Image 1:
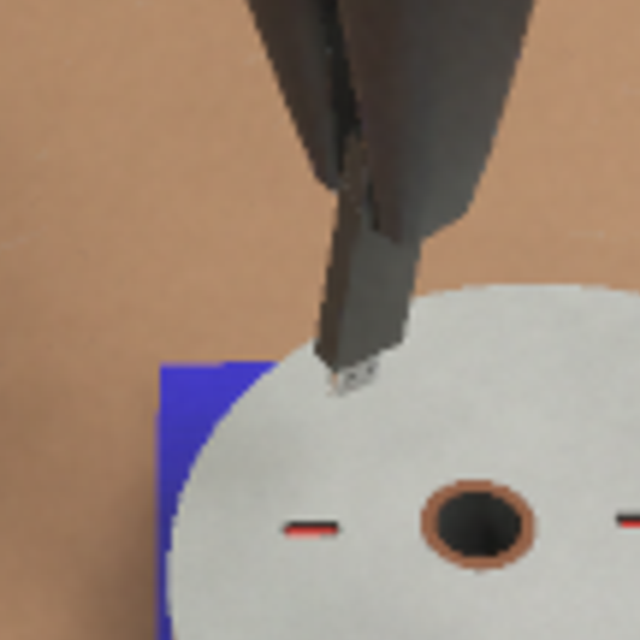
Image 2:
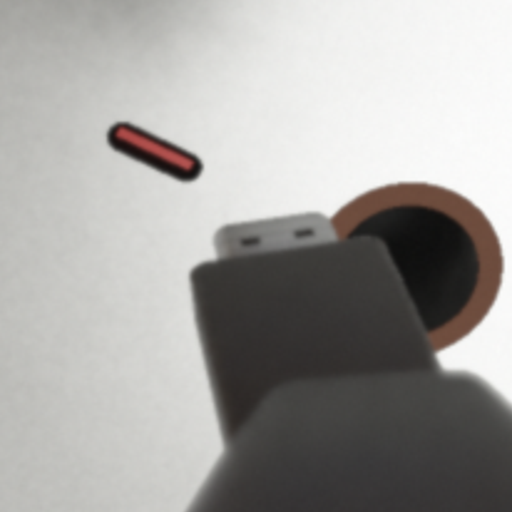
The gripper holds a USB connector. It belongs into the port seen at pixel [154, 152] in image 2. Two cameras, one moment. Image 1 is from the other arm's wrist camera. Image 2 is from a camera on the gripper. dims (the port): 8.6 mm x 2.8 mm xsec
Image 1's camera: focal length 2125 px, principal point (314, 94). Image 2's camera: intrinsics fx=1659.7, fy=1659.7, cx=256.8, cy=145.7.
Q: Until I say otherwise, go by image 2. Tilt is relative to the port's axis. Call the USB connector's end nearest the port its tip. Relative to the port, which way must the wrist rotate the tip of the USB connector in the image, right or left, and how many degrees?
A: Right, 5 degrees
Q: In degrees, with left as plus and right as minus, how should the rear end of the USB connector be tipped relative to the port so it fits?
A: +5°
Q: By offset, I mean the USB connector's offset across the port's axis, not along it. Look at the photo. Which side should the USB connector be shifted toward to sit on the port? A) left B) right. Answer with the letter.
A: A
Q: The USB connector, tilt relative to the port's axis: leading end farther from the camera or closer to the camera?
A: Closer
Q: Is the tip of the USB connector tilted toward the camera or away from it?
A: toward
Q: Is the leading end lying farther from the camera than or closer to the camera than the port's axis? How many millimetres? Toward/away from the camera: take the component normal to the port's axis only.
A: 2.6 mm closer
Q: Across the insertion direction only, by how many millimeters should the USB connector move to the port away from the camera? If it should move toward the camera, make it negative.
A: +2.6 mm
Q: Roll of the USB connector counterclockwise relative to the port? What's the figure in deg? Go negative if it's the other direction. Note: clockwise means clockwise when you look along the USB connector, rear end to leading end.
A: 34
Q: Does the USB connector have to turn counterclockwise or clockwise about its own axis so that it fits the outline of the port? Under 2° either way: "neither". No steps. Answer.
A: Clockwise
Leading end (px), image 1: (352, 384)
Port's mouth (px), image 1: (311, 529)
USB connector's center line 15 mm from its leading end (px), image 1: (366, 305)
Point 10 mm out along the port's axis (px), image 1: (311, 482)
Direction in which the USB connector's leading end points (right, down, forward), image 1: [-0.11, 0.79, 0.60]
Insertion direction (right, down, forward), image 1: [-0.01, 0.78, 0.62]
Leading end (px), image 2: (271, 231)
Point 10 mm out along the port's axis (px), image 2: (154, 201)
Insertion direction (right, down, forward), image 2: [-0.05, -0.37, 0.93]
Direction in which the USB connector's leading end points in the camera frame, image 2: [-0.15, -0.40, 0.90]
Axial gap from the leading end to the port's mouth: 22.5 mm
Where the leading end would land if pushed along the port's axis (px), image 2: (254, 116)
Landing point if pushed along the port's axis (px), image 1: (348, 493)
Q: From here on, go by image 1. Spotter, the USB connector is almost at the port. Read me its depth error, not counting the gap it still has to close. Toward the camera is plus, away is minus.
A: -6.9 mm
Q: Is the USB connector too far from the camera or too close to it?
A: Too far from the camera, by 6.9 mm.
